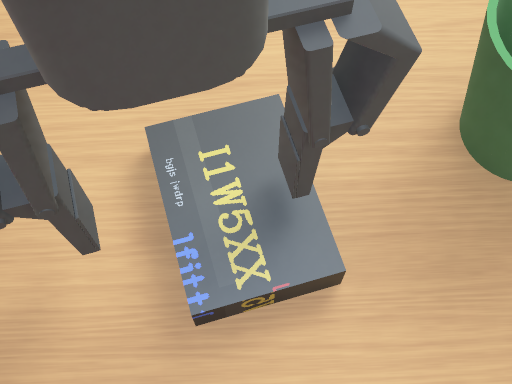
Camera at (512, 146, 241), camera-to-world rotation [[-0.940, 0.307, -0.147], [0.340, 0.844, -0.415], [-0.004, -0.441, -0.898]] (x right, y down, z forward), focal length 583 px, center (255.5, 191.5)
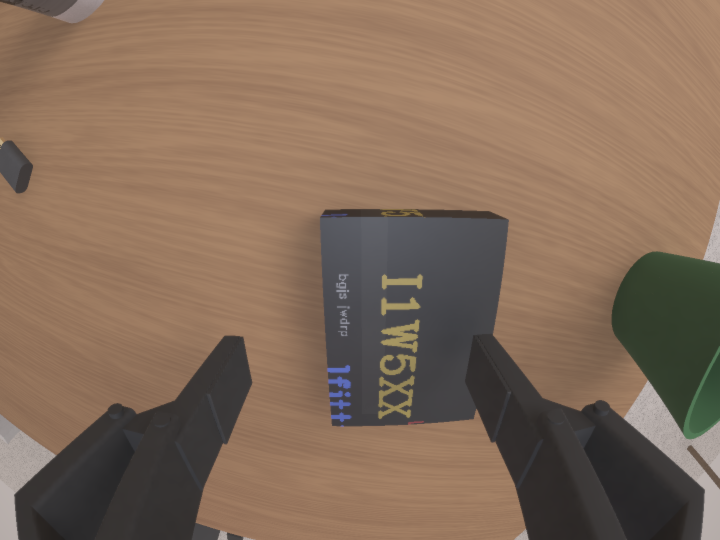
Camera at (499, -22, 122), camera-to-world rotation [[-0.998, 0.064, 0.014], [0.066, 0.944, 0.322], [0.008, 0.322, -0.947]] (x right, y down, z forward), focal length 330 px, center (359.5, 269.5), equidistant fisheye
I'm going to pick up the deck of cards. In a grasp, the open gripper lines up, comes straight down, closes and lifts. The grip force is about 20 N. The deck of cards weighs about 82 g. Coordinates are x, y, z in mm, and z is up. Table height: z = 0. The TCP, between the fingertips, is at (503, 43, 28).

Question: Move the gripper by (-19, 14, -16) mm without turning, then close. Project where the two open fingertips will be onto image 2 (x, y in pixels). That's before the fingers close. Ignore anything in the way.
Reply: (310, 367) and (495, 360)

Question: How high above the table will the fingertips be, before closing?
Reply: 13 mm

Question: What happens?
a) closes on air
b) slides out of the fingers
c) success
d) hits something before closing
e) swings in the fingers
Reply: c

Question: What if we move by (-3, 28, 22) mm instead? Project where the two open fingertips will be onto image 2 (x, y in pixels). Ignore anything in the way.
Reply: (259, 460) and (483, 455)

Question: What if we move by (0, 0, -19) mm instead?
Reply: (261, 334) and (455, 333)

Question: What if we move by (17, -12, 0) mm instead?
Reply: (198, 332) and (423, 335)
